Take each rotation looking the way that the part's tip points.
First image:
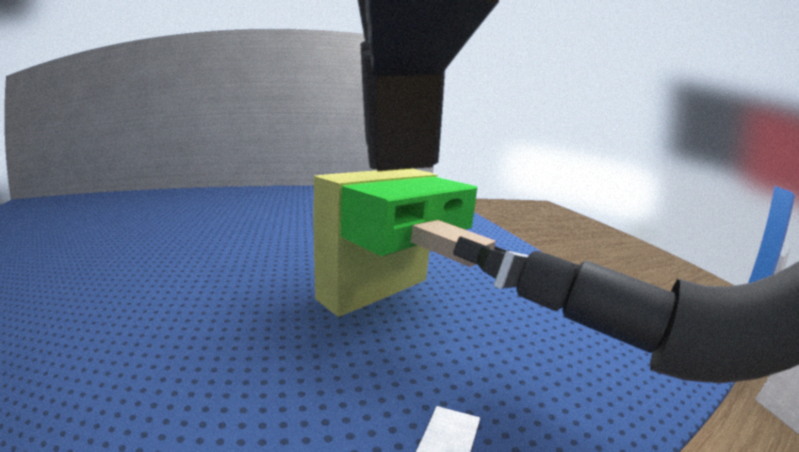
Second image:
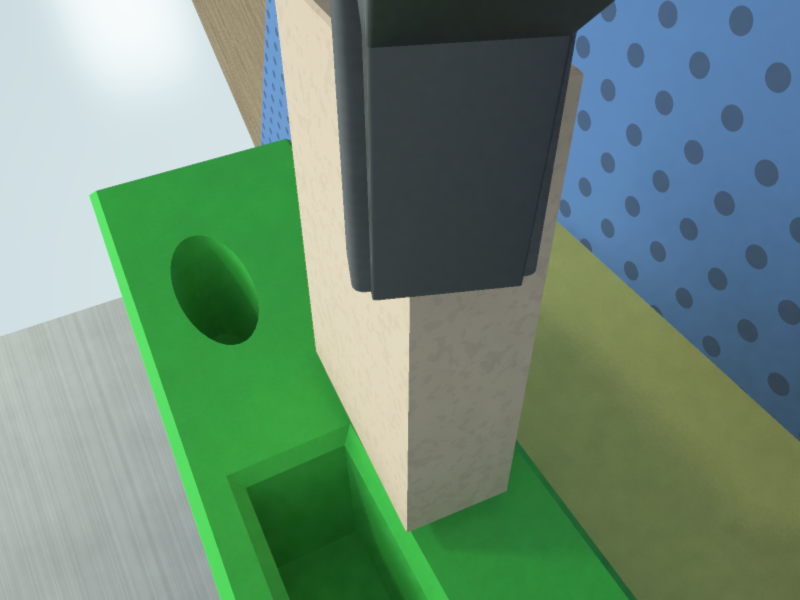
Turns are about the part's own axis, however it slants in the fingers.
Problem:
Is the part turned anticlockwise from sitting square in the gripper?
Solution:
Yes
